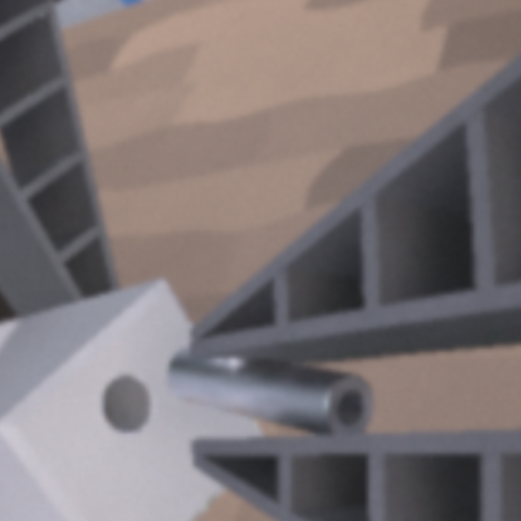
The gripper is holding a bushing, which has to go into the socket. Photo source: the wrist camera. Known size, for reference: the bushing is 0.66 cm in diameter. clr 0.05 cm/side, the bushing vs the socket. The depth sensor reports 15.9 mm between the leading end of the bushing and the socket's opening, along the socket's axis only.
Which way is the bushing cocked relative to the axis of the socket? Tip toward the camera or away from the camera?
Away

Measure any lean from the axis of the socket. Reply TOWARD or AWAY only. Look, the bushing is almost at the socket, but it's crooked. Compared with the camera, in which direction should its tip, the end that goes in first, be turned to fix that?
TOWARD

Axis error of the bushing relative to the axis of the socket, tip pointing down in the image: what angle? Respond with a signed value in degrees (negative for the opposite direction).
-11

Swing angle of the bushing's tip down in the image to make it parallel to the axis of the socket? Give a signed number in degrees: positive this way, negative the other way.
11

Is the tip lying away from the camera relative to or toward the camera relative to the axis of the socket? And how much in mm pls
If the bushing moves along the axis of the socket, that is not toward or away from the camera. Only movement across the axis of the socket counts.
0.9 mm toward
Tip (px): [190, 374]
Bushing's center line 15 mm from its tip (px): [269, 390]
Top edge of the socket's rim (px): [125, 375]
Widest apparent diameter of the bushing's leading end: 56 px
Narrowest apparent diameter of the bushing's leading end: 45 px
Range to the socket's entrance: 12.8 cm
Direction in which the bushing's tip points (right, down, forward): [-0.58, -0.17, 0.80]
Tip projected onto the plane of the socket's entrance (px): [120, 382]
